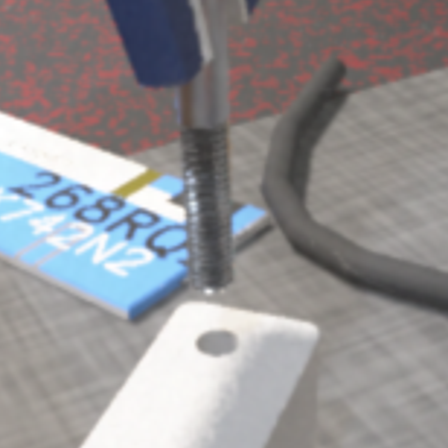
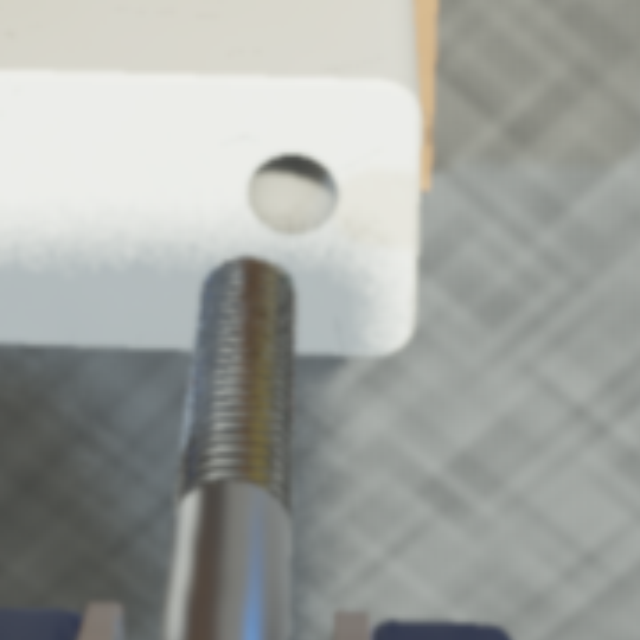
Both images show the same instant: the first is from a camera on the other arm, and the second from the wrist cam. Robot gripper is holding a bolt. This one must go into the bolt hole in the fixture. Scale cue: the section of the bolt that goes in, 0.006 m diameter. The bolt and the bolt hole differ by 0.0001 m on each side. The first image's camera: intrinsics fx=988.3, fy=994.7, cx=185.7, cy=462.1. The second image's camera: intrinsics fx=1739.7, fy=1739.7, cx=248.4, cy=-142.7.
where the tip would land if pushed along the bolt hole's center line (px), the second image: (259, 199)
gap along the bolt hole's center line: 11.3 mm
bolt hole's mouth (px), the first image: (217, 342)
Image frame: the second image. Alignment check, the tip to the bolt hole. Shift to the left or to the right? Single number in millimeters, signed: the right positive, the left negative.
2.2
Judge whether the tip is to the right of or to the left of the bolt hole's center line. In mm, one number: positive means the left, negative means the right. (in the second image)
2.2
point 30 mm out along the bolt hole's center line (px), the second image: (269, 498)
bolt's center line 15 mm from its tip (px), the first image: (205, 167)
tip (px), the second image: (248, 295)
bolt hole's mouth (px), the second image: (292, 194)
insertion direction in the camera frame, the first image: [0.06, 0.73, 0.69]
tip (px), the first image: (211, 280)
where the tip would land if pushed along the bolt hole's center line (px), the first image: (215, 353)
